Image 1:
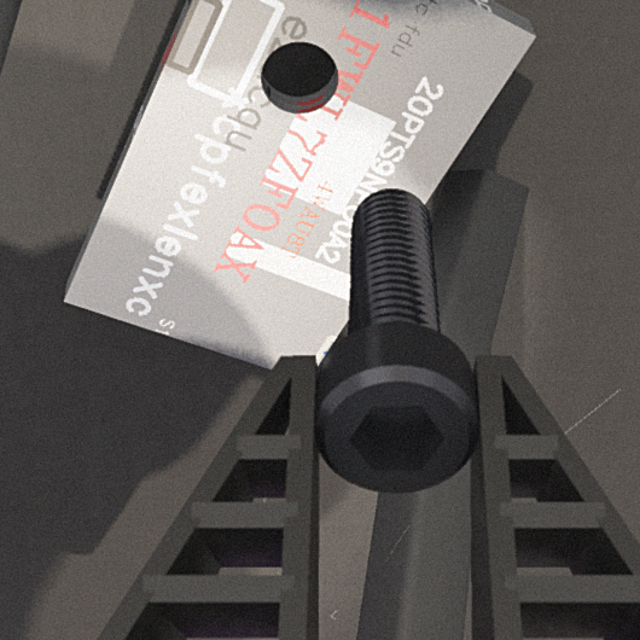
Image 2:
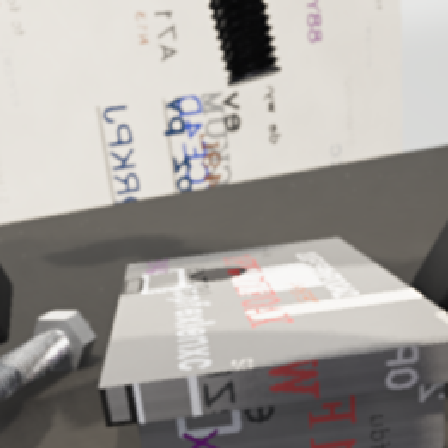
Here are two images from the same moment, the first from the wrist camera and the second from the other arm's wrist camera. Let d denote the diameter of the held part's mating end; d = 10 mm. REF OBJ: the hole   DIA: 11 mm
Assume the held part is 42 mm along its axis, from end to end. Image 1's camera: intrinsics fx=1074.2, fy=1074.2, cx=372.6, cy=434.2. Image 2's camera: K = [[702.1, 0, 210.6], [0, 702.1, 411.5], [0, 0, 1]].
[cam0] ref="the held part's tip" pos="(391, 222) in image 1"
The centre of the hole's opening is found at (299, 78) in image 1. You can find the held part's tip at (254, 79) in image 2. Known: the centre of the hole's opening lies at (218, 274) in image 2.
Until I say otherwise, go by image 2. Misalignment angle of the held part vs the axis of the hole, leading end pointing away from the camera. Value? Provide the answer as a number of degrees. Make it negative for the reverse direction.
-3

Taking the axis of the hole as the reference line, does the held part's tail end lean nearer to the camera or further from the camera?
further

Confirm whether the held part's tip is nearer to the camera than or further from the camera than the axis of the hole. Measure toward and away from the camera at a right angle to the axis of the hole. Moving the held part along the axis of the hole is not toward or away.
further

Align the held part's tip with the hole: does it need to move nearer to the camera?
yes
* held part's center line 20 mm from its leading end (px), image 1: (393, 310)
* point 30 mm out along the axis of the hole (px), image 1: (310, 199)
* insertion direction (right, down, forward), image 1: [-0.09, -0.72, 0.69]
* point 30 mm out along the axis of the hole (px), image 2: (197, 96)
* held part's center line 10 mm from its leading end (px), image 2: (240, 14)
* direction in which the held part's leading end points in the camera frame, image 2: [0.26, 0.91, 0.33]
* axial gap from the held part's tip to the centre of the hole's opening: 31.6 mm
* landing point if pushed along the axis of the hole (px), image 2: (270, 264)
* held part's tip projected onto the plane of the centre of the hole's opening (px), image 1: (368, 94)

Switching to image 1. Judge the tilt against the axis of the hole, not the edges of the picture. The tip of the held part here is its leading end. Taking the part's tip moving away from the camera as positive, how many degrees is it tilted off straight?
8°

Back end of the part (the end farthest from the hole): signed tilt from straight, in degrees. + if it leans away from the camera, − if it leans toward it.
-8°
